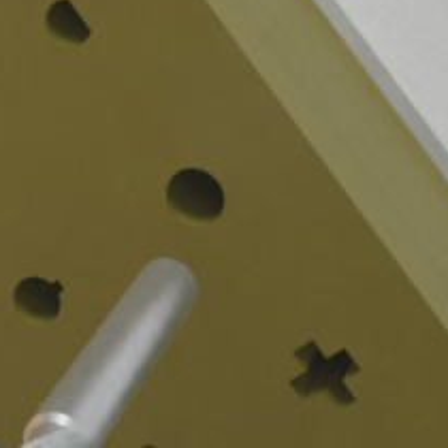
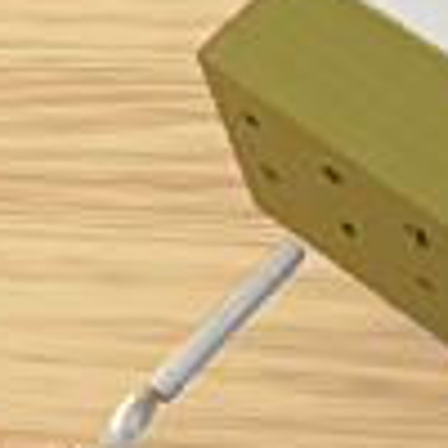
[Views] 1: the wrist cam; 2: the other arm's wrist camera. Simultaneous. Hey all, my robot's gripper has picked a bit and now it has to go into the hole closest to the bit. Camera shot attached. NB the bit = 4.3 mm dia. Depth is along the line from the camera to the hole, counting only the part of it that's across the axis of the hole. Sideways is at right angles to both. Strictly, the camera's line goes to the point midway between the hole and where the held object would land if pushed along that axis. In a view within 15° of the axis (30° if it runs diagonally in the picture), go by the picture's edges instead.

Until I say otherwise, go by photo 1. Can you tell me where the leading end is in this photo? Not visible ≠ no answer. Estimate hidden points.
(169, 285)
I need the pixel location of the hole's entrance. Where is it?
(195, 197)
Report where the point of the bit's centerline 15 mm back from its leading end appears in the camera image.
(108, 372)
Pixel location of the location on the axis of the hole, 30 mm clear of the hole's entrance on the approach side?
(75, 357)
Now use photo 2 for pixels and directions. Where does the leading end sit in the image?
(295, 246)
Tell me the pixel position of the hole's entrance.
(334, 177)
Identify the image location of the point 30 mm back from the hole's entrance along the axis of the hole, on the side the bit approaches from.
(180, 338)
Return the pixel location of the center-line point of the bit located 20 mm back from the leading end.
(189, 357)
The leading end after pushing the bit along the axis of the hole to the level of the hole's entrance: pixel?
(349, 190)
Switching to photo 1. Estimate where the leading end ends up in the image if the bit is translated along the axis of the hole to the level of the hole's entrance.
(208, 230)
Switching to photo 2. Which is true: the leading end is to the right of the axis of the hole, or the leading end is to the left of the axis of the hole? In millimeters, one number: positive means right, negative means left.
2.6
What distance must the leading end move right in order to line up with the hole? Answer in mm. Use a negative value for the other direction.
-2.6
